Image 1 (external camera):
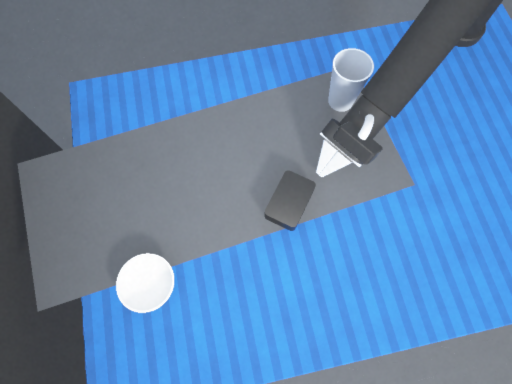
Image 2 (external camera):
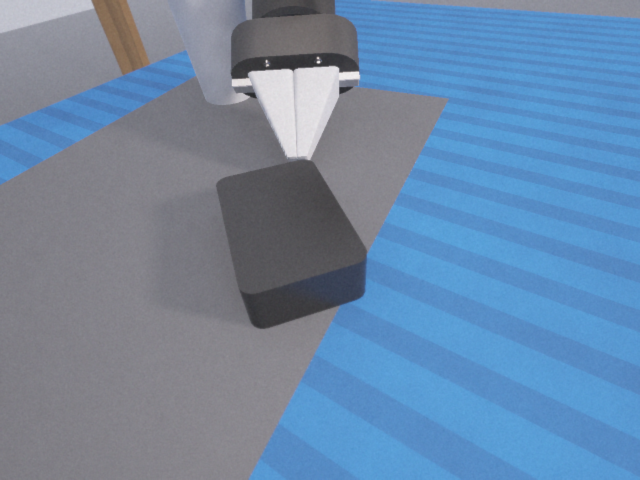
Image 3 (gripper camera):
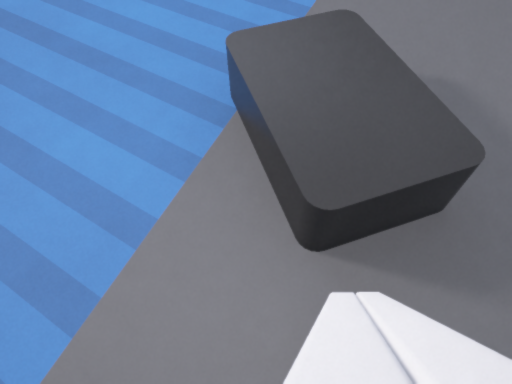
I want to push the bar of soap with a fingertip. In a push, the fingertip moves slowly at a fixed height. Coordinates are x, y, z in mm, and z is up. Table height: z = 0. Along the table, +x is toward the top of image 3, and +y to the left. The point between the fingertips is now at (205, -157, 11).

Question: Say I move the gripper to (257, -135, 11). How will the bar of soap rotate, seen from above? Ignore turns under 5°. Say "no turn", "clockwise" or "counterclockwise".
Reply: clockwise
